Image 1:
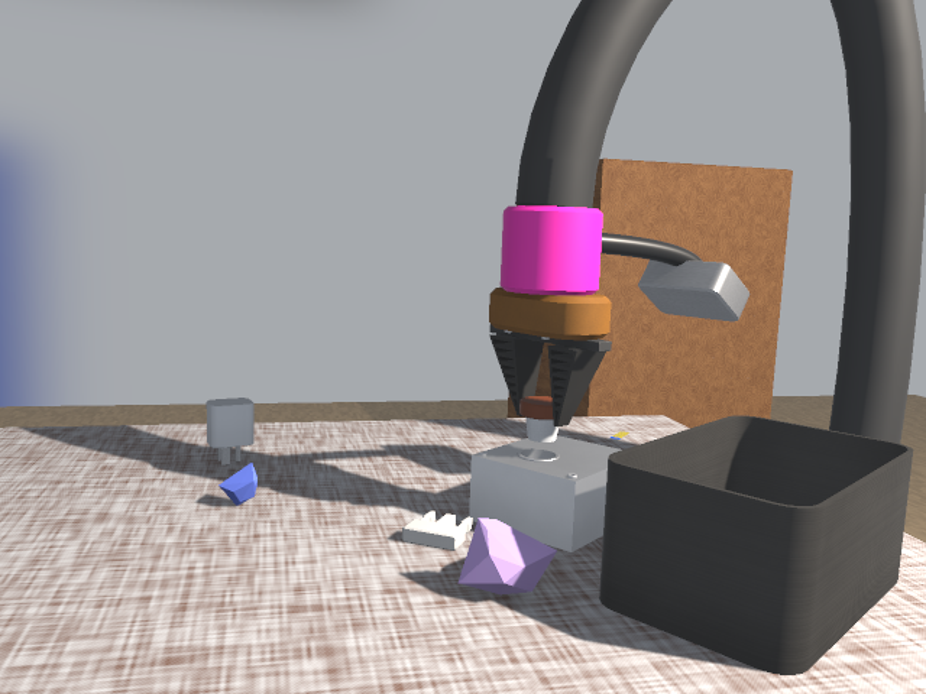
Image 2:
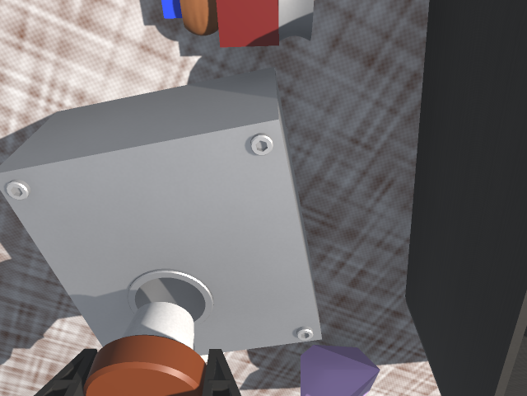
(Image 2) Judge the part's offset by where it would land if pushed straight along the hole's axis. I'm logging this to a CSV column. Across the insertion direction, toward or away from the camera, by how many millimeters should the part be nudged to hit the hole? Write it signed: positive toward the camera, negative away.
-2.2

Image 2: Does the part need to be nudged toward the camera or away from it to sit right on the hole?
Away from it
